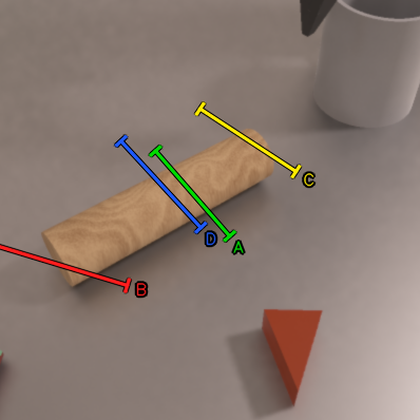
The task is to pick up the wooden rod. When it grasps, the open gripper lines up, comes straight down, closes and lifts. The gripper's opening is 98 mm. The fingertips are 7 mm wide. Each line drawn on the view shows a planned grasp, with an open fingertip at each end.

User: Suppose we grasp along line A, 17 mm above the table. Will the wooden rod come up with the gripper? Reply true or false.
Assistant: true
